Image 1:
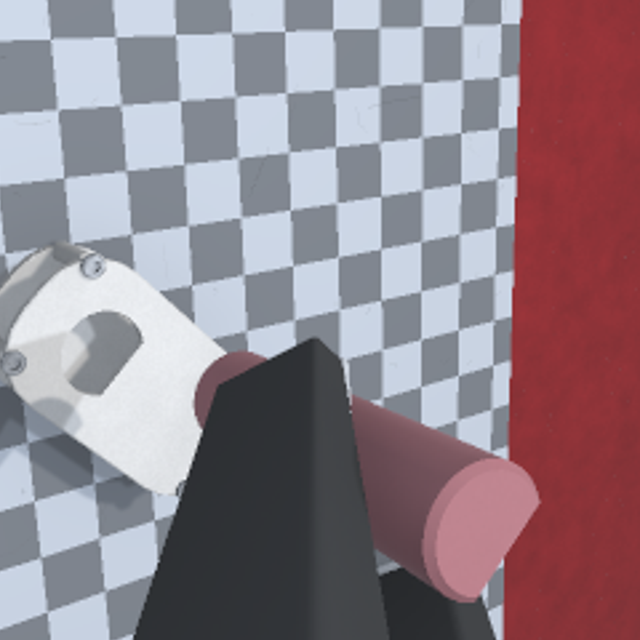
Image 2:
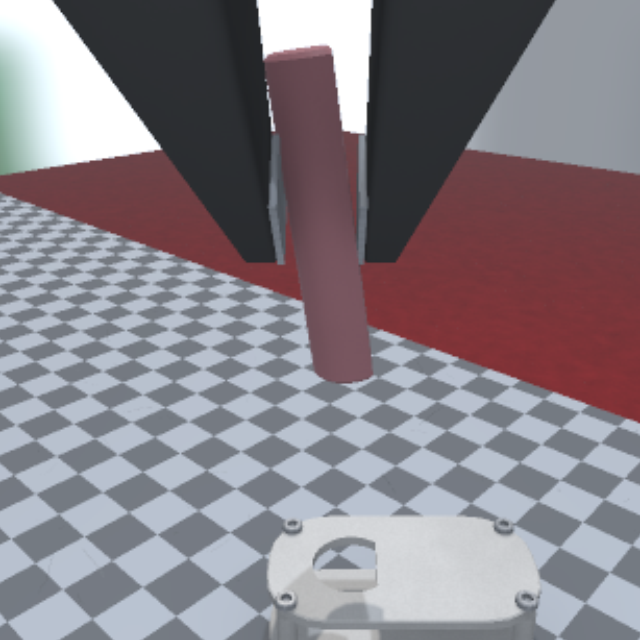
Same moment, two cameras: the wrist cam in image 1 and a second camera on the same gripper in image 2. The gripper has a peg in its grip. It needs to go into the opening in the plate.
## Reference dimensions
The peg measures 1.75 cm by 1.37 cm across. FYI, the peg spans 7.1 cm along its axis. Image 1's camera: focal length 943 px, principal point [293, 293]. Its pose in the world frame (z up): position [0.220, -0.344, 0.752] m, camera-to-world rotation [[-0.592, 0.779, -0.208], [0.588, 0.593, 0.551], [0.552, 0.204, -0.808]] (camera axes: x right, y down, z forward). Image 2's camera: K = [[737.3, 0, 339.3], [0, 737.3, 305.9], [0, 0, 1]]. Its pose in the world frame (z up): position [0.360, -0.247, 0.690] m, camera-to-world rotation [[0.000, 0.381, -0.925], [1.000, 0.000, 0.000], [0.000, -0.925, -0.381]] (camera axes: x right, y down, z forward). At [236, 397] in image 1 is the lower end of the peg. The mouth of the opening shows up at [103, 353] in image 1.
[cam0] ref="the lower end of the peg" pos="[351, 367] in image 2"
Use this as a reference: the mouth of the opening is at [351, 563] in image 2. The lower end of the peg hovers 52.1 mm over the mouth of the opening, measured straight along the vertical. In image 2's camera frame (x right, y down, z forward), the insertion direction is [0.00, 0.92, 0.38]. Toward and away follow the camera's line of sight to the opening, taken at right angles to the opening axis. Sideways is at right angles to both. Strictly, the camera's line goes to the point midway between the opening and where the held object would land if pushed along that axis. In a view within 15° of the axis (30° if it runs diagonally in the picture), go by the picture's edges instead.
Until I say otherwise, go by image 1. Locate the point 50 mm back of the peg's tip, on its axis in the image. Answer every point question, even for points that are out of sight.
[388, 479]
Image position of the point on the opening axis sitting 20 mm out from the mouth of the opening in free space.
[140, 378]
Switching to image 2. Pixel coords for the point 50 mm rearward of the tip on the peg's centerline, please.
[321, 155]
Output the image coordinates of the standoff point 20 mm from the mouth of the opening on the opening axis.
[352, 498]
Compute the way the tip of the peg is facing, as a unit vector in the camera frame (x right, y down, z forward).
[0.13, 0.91, 0.38]
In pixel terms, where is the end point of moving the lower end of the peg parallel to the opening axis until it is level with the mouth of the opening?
[350, 545]
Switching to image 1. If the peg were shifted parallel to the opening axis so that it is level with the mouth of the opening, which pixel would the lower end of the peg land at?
[120, 329]
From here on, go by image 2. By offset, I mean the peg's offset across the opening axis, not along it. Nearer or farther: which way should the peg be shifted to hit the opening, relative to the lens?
Nearer
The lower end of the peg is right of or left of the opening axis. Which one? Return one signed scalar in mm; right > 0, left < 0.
-0.5
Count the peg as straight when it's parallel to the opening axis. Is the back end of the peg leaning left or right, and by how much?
Left, 8°
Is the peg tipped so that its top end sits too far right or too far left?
left
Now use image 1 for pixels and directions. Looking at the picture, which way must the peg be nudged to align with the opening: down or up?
Down
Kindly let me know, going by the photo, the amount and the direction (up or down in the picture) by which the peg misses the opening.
Up, 6.6 mm
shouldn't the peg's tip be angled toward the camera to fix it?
yes
